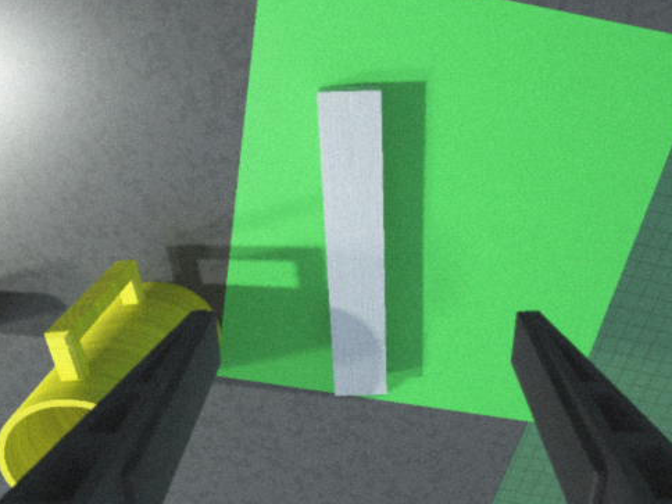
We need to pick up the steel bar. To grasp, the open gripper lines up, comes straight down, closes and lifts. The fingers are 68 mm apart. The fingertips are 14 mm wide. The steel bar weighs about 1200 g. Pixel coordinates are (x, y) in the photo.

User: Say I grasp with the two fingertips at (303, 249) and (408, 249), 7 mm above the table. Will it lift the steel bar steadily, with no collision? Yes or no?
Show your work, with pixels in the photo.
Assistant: Way in: clear.
The fingers overlap it by 13 mm from their tips.
Width at the pads: 35 mm
Once gripped, the pads press on it head-on.
Weight: about 1200 g
Center of mass: (355, 252), 1 mm horizontally from the middle of where it's gripped
The pads can hold that.
Answer: Yes
